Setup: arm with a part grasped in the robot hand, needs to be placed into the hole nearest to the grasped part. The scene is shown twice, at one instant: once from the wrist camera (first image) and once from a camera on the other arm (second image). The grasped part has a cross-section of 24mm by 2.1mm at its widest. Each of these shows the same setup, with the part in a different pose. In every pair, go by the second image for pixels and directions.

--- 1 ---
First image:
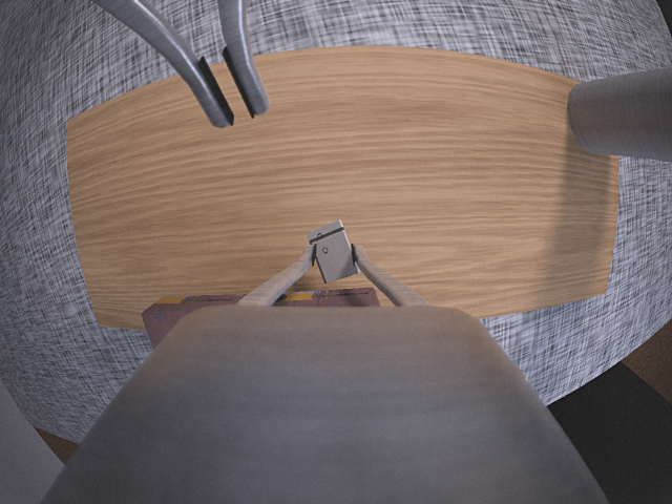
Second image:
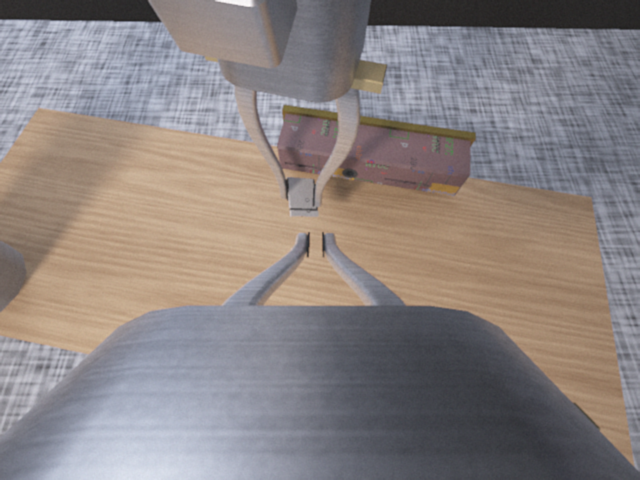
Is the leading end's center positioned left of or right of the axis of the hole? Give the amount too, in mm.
2.6 mm right
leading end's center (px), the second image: x=300, y=178
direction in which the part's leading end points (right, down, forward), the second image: [-0.11, -0.98, 0.18]

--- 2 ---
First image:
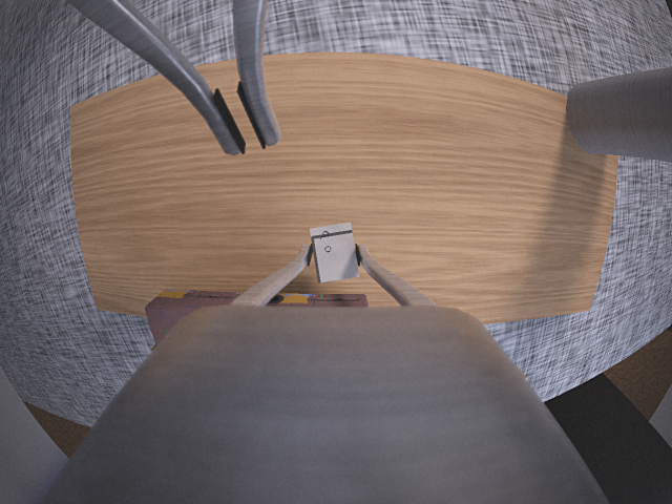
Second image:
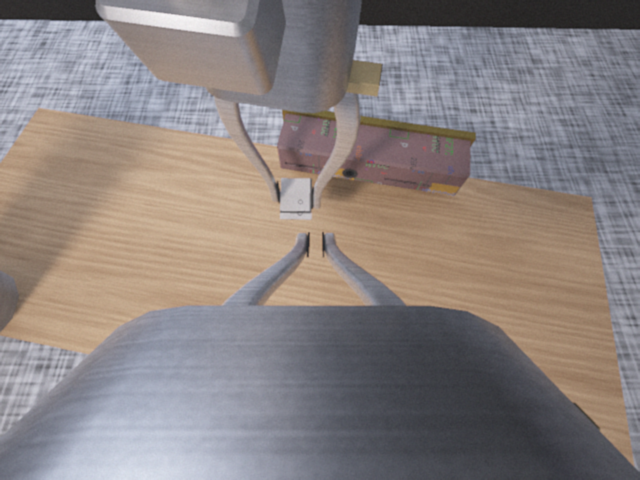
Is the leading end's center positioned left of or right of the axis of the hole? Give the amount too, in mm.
0.4 mm left
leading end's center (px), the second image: x=296, y=178
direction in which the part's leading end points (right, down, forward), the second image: [0.02, -0.99, 0.11]

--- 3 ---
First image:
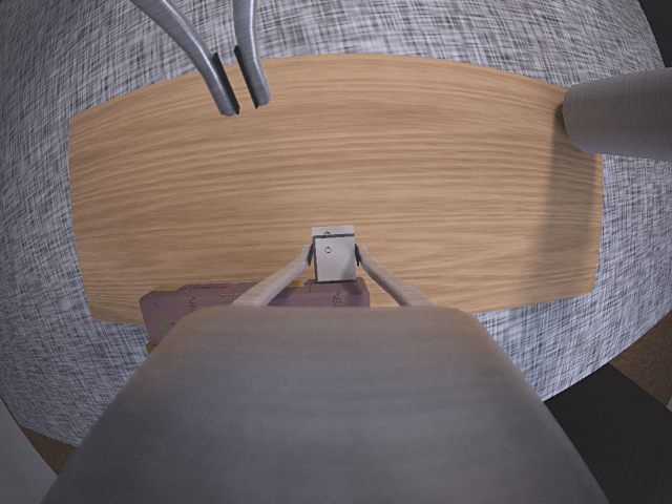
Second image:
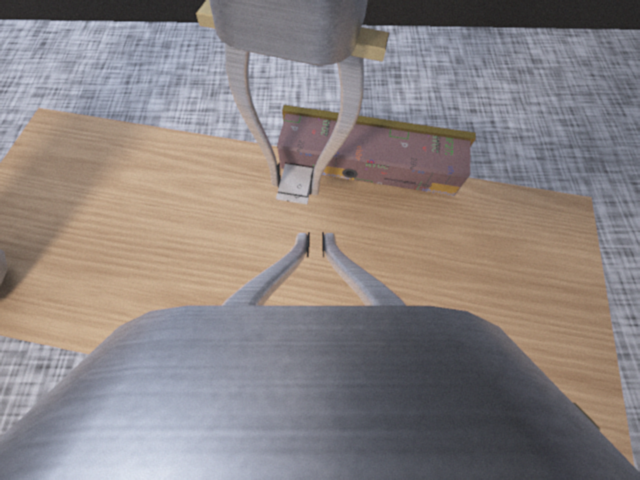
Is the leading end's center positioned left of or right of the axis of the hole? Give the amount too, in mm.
0.0 mm
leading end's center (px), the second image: x=300, y=167
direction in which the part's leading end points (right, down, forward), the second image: [0.18, -0.90, 0.39]

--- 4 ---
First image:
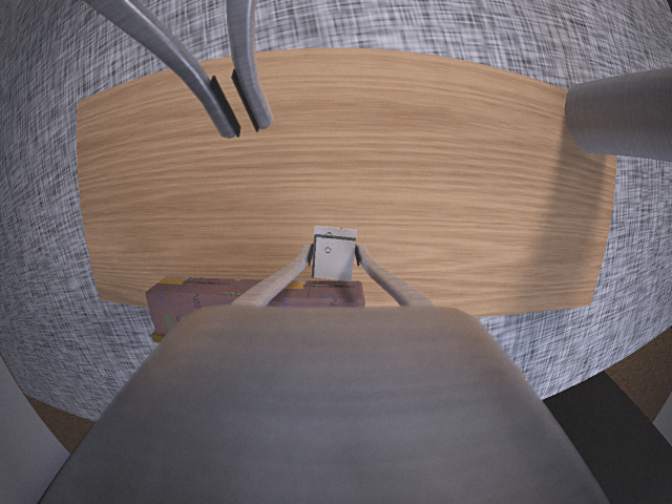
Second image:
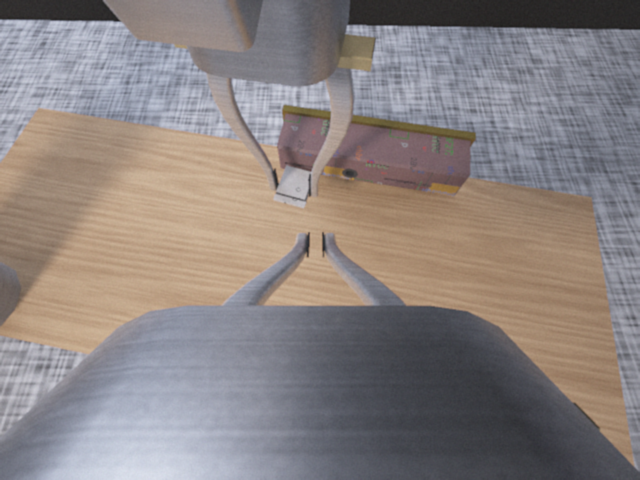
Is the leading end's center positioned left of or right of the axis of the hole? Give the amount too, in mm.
1.3 mm right
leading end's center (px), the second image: x=301, y=170
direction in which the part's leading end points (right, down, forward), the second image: [0.26, -0.87, 0.41]

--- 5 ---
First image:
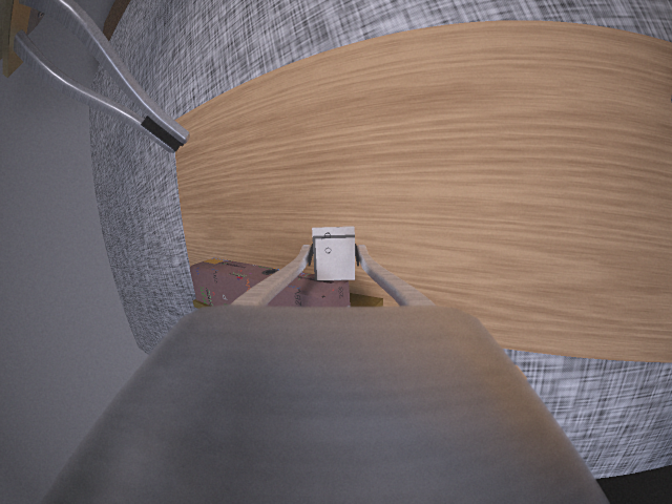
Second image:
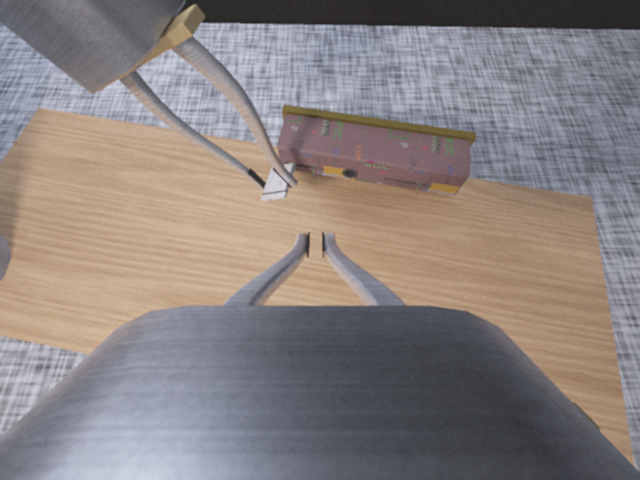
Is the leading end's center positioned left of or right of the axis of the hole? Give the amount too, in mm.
12.7 mm left
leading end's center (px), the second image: x=283, y=165
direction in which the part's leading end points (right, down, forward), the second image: [0.23, -0.90, 0.38]
